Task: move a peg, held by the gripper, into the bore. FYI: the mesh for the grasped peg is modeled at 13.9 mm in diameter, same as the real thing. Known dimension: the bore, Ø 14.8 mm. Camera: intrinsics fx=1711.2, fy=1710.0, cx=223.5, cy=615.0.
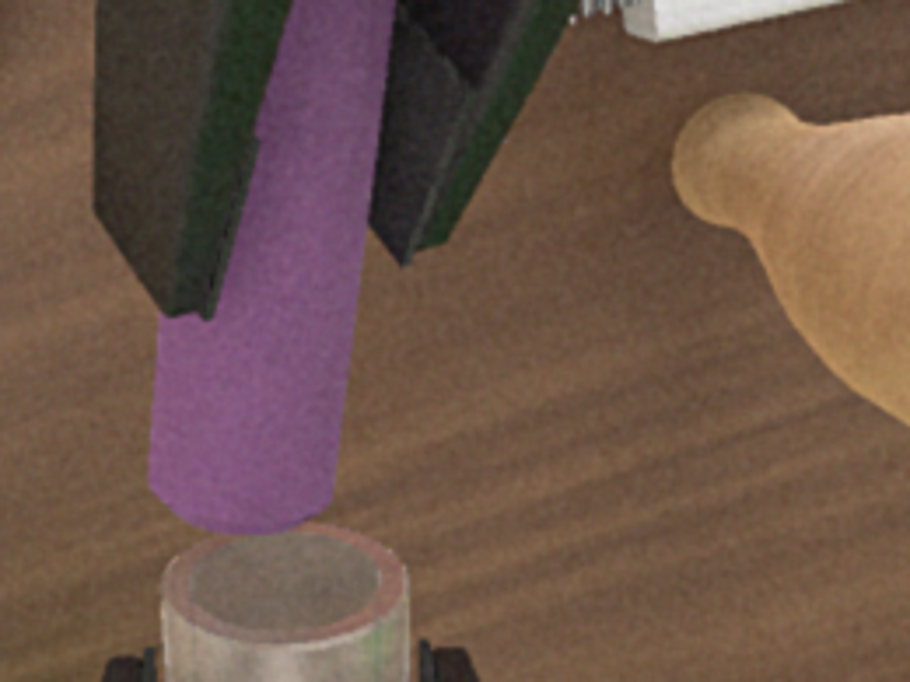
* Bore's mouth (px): (284, 579)
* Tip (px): (238, 507)
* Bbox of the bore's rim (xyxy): [189, 532, 380, 630]
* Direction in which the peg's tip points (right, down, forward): [-0.09, 0.89, 0.45]
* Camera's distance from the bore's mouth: 13.2 cm
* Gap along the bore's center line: 6.3 mm
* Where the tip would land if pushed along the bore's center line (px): (241, 578)
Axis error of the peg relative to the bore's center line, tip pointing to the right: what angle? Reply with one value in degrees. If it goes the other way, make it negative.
-8
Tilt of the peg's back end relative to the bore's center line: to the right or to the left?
Right
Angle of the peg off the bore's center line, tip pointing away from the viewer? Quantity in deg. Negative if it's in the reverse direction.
-5
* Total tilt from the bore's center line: 9 deg
